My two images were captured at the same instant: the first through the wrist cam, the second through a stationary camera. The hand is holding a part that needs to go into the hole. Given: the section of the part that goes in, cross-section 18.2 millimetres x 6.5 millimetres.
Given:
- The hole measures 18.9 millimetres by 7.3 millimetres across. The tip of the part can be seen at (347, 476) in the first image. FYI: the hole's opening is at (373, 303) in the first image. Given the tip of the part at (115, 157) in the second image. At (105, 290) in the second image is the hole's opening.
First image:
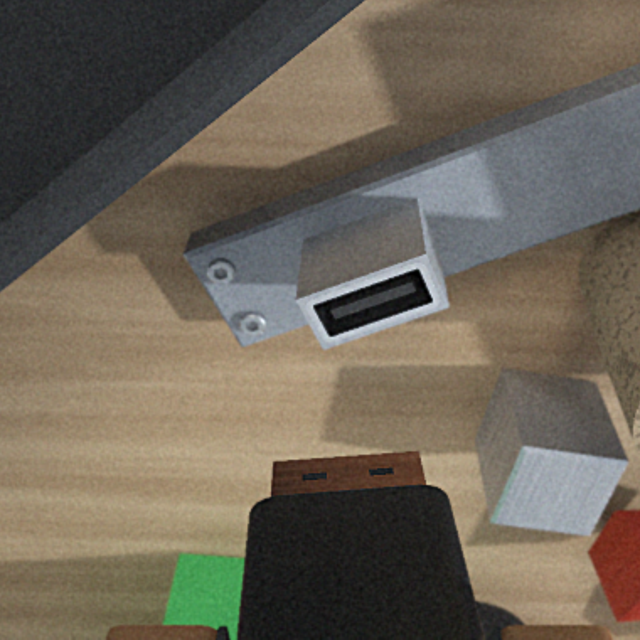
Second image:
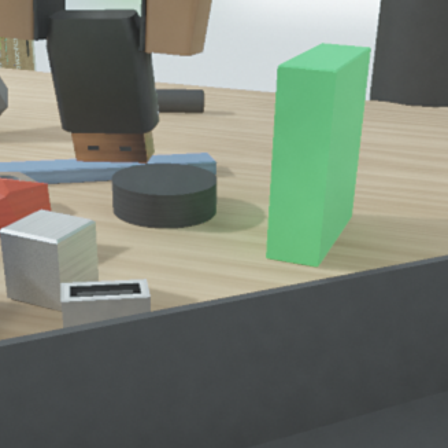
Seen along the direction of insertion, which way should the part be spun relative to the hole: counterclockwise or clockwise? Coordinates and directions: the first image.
It should be spun counterclockwise.

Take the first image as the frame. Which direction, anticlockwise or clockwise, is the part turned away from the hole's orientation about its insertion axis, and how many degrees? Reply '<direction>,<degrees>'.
clockwise,21

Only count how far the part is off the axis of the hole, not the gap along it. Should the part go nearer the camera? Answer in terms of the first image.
Yes

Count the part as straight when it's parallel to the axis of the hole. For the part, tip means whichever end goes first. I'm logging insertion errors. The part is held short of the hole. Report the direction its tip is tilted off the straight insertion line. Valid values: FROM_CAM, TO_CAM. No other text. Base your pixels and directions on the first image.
FROM_CAM

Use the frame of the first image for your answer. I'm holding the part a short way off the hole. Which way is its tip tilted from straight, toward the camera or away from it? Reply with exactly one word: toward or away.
away

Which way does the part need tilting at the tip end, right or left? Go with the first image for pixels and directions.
Right

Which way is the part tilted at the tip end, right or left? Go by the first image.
Left
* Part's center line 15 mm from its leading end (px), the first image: (354, 567)
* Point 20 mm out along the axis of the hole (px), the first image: (375, 384)
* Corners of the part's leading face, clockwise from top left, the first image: (272, 459), (419, 449), (418, 491), (276, 502)
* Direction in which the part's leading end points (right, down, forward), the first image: [-0.10, -0.36, 0.93]
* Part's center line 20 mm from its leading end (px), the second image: (103, 75)
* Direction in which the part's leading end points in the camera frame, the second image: [0.05, 0.81, 0.59]
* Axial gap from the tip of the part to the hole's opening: 35.7 mm
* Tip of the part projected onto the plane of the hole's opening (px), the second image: (120, 289)
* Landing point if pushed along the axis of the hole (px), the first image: (349, 310)
